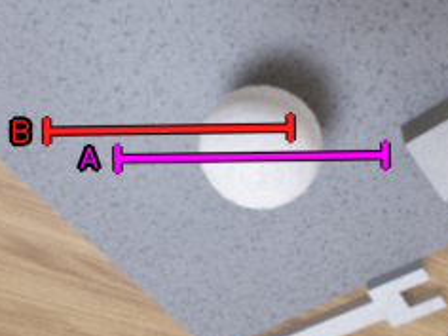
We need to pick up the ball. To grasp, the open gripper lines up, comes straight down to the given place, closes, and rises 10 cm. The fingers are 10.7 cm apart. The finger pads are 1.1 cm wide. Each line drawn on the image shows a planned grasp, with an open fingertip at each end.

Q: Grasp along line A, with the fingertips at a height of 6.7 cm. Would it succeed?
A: No.
